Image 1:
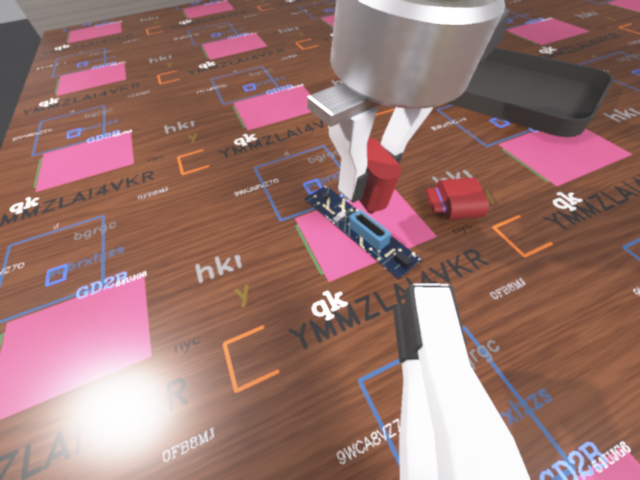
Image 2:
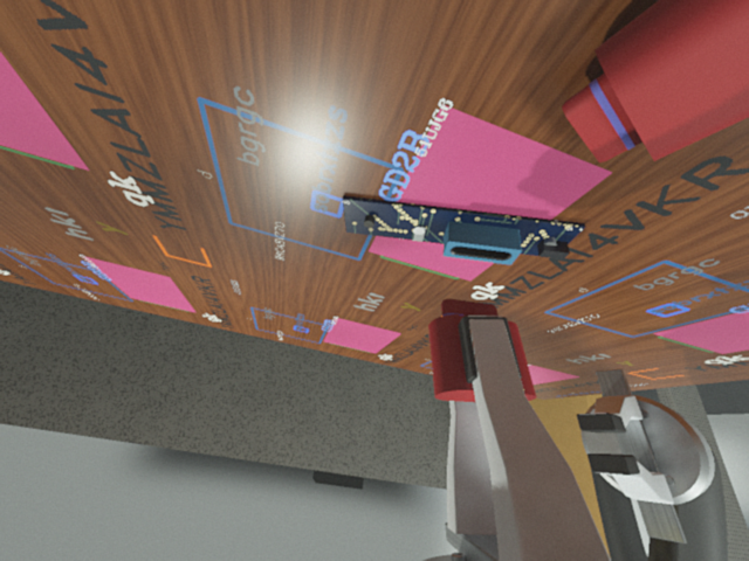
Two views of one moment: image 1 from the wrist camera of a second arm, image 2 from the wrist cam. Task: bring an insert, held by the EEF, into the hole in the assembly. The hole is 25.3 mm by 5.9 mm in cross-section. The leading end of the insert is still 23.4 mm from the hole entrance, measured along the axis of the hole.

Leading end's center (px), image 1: [363, 201]
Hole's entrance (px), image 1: [369, 224]
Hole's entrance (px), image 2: [480, 253]
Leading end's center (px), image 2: [468, 304]
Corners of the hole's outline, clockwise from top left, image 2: [453, 246], [512, 253], [506, 260], [450, 253]
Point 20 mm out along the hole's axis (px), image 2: [481, 293]
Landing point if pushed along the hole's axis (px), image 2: [468, 257]
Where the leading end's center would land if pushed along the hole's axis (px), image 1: [361, 224]
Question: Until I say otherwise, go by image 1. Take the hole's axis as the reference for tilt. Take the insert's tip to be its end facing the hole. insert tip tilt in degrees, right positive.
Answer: -8.2
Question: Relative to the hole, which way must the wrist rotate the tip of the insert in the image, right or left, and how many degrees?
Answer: Right, 8.2 degrees
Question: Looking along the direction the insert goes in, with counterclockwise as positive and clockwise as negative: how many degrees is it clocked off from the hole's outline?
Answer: -12.5°
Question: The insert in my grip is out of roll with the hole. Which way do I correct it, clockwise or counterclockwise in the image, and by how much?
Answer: Counterclockwise, by 12.5°.
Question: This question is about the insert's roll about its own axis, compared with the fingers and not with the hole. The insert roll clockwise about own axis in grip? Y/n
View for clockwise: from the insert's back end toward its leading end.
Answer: Yes
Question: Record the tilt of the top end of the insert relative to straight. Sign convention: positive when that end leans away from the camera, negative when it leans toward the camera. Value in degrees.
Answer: -2.2°
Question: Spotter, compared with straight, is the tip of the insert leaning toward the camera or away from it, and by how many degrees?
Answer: Away from the camera, 2.2°
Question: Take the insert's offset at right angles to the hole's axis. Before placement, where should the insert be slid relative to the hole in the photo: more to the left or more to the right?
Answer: It should be slid more to the right.
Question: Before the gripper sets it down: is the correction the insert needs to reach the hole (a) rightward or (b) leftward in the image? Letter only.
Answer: a
